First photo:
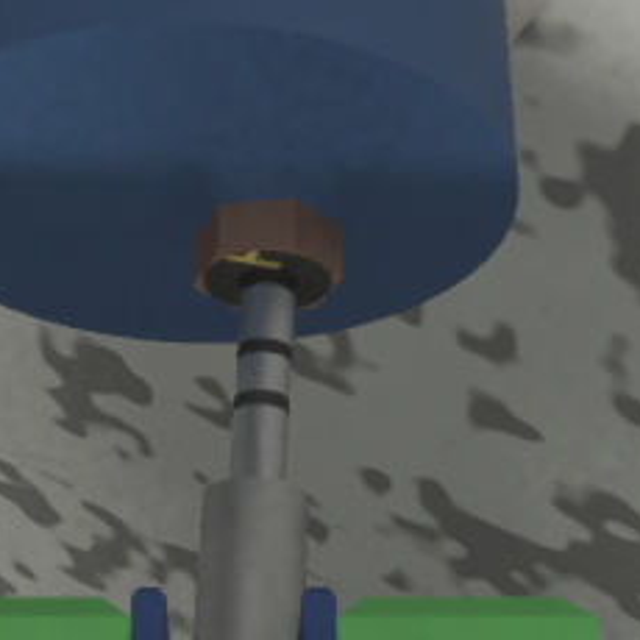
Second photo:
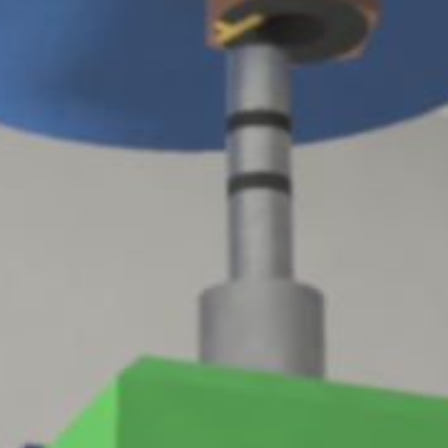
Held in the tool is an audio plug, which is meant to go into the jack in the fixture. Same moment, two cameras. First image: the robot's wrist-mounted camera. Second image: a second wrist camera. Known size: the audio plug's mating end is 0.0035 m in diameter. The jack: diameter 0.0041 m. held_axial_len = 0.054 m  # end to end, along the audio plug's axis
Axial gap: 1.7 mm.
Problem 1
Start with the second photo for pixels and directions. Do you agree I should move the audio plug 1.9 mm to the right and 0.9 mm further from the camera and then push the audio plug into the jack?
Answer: No. Swing the audio plug's back end 3° nearer to the camera, pivoting on its tip. Then make that move, and slide it straight in.
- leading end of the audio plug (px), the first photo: x=268, y=289
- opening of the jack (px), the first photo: x=267, y=281
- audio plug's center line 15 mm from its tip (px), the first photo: x=255, y=512
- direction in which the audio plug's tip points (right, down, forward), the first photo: [0.06, -0.82, 0.58]
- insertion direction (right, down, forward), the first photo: [0.02, -0.81, 0.59]
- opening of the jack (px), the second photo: x=292, y=29
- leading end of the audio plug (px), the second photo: x=257, y=50
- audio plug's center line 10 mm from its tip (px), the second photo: x=260, y=224
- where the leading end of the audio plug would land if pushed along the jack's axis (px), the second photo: x=257, y=22
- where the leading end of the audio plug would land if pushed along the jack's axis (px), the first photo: x=268, y=266
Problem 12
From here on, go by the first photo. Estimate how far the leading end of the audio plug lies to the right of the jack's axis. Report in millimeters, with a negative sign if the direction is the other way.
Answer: +0.1
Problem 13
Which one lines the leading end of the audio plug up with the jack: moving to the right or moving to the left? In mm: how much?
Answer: 0.1 mm left
